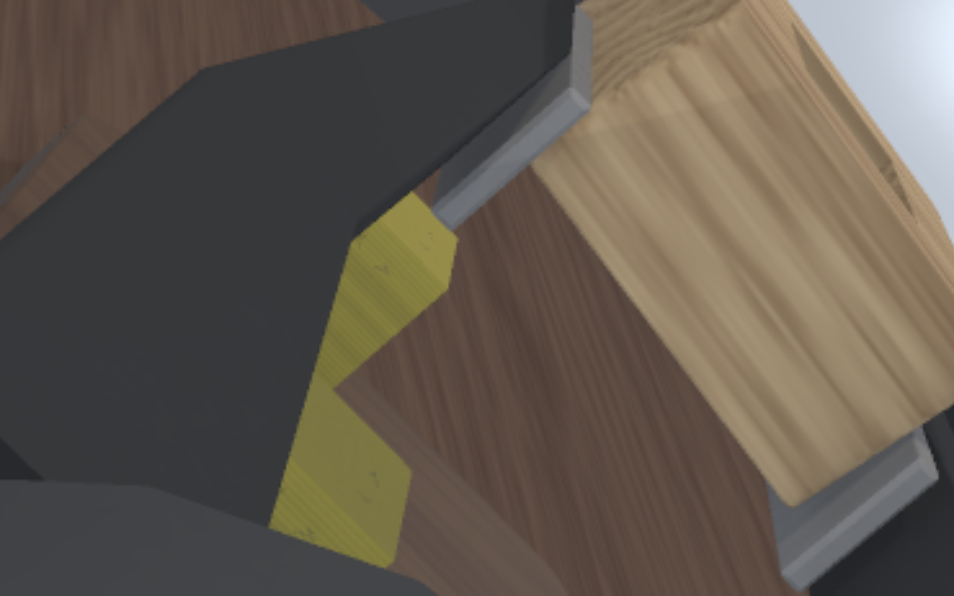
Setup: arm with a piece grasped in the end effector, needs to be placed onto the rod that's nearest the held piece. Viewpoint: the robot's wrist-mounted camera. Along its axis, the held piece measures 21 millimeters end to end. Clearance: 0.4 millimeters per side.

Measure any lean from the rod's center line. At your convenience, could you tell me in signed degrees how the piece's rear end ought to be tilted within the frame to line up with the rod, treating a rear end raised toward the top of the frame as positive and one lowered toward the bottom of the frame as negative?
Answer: +6.4°

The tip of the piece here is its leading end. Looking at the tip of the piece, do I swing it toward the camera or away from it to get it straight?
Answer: Away

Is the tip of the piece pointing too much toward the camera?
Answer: Yes

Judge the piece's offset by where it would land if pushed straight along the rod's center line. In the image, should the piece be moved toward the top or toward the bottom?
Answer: Top

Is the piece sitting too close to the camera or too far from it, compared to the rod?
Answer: Too far
